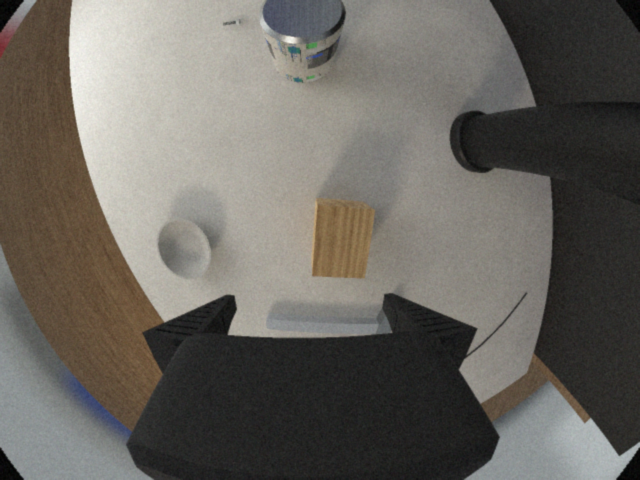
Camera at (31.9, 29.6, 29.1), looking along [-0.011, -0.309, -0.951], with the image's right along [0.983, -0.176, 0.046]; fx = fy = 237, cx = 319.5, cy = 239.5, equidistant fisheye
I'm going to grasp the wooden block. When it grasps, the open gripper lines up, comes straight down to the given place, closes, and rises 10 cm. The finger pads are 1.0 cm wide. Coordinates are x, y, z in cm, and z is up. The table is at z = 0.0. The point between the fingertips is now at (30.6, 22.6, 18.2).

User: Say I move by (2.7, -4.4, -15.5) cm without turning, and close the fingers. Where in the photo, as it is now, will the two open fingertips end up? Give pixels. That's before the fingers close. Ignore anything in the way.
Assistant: (303, 259) and (370, 258)

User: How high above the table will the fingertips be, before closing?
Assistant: 2.7 cm

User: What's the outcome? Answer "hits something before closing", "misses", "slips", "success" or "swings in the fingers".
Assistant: success
